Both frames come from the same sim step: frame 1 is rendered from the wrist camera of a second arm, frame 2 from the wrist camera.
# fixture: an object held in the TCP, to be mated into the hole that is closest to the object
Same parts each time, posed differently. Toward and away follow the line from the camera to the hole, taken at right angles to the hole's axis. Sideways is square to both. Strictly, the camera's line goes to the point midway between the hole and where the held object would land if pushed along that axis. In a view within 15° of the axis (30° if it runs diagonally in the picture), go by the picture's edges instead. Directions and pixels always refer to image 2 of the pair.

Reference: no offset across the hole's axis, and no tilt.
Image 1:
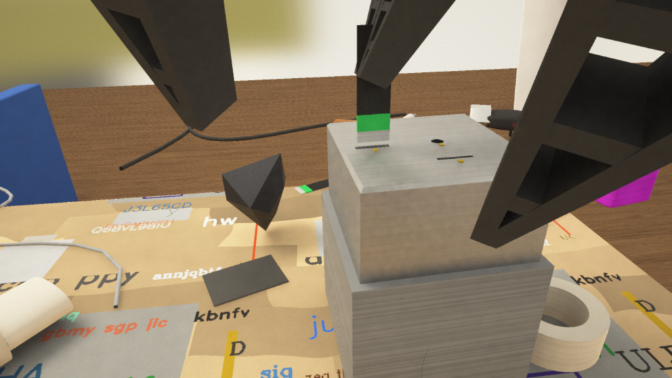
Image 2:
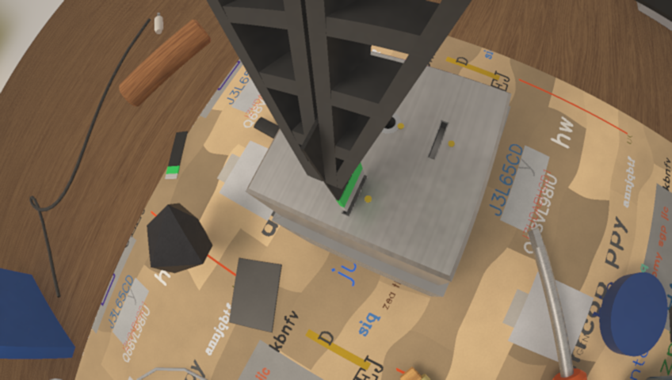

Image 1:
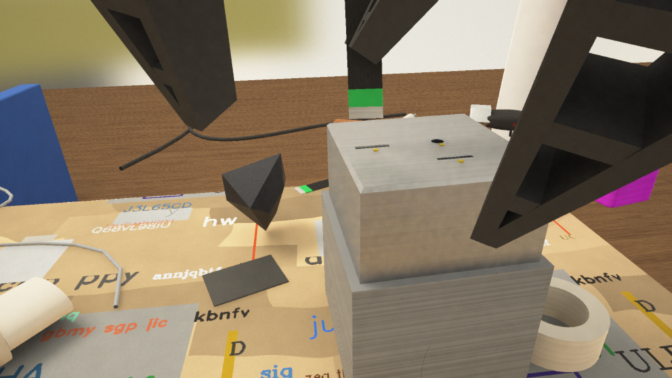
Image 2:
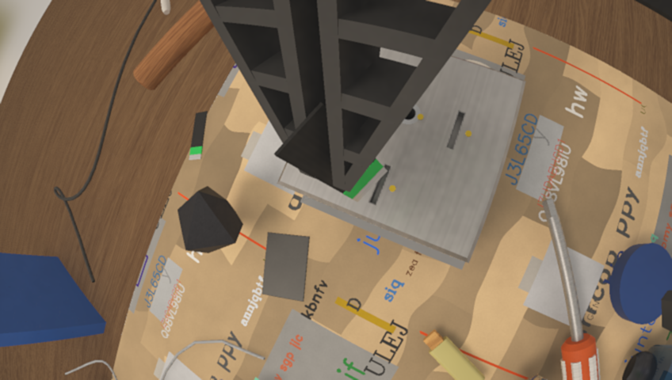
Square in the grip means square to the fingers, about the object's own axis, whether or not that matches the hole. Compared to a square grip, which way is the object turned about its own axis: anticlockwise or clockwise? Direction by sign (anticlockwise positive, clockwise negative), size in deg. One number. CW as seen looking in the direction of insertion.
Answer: -23.0
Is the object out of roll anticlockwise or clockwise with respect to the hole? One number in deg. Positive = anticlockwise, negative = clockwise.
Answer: -23.0
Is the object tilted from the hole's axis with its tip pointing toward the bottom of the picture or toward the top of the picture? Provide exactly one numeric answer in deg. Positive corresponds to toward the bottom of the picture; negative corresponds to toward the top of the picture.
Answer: 3.7
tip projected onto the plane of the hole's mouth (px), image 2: (376, 191)
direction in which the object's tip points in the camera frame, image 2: [0.40, 0.23, 0.89]
